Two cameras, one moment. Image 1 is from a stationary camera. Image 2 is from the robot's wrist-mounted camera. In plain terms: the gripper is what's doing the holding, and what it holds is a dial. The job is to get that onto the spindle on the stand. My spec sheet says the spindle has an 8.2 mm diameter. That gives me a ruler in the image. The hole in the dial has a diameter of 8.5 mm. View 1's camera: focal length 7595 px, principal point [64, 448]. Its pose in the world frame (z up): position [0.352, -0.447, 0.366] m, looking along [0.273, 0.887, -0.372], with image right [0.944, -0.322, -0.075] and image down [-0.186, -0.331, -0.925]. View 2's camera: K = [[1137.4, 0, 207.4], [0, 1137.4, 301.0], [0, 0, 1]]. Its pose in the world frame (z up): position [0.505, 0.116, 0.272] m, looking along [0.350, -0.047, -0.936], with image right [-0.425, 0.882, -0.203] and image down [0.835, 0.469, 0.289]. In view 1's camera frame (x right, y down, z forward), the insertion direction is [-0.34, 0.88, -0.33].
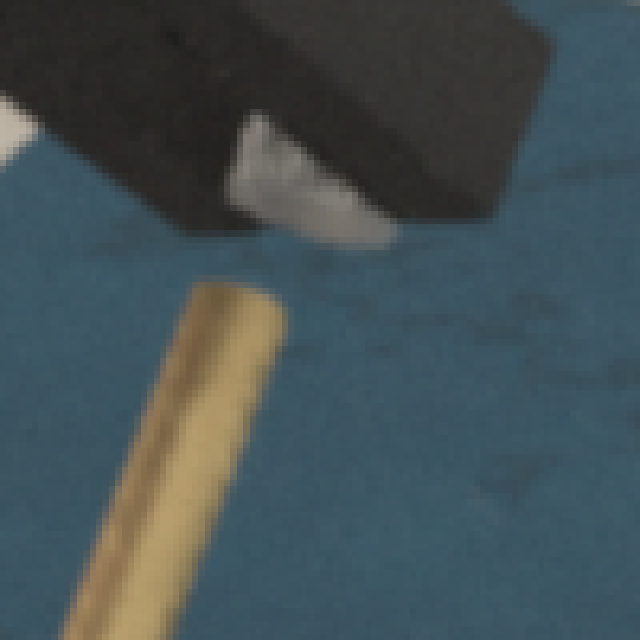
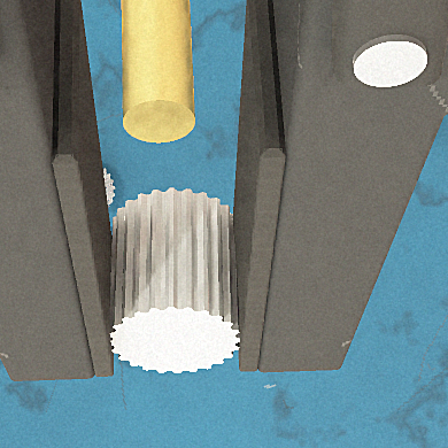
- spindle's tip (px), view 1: [241, 305]
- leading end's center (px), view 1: [309, 213]
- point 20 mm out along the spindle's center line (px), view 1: [321, 90]
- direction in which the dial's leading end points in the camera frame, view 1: [-0.29, 0.92, -0.25]
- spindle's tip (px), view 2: [159, 122]
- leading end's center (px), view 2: [174, 226]
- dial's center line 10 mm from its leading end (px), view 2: [174, 302]
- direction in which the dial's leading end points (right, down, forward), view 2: [-0.01, -0.85, 0.53]
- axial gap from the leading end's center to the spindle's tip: 11.1 mm
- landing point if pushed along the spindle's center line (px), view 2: [172, 144]
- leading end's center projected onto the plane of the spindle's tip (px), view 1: [264, 332]
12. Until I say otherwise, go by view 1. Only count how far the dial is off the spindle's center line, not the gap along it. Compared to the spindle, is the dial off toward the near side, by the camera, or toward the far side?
Toward the far side, 3.9 mm.
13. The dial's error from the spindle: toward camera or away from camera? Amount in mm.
Away from camera, 3.9 mm.
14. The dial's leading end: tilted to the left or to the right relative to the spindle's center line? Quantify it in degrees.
right, 3°
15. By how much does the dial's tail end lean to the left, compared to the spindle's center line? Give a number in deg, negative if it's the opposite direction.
+3
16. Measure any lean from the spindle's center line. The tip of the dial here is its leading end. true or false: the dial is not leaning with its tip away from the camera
false
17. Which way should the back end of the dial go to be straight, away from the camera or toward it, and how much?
Away from the camera, 5 degrees.
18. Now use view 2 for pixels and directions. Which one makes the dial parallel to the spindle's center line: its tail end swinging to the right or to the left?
right
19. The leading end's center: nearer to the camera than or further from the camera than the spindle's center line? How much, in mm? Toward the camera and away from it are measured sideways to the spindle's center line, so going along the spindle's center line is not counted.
further, 4.4 mm
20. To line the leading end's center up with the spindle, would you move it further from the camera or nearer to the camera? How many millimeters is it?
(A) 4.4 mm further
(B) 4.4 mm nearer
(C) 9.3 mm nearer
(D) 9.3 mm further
B
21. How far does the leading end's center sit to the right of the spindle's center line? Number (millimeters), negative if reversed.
+1.4
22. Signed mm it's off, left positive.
-1.4 mm
